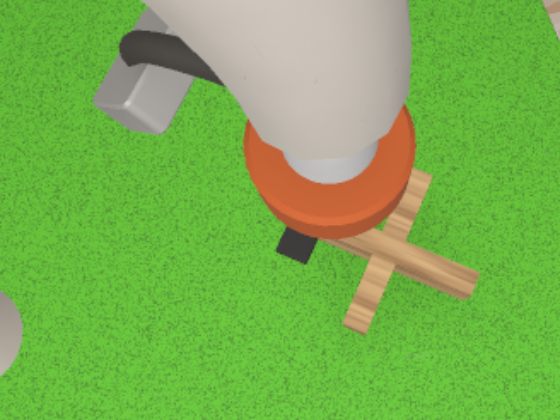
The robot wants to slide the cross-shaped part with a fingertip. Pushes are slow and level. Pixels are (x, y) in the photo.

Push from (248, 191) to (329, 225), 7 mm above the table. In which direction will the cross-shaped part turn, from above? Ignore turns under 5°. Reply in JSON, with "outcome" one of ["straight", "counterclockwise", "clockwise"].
{"outcome": "straight"}

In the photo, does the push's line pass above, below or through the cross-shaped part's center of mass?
Through it

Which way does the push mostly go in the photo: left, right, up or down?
right
